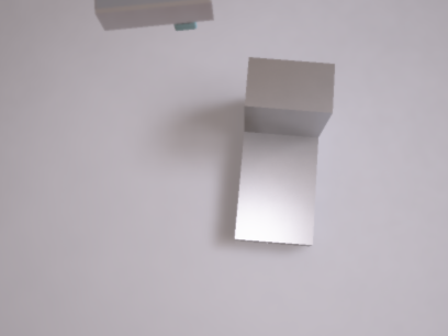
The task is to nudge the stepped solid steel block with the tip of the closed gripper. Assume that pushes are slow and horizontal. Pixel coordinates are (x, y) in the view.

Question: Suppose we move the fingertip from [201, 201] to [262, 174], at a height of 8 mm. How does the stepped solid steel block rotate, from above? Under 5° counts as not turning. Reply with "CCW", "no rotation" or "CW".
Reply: CCW
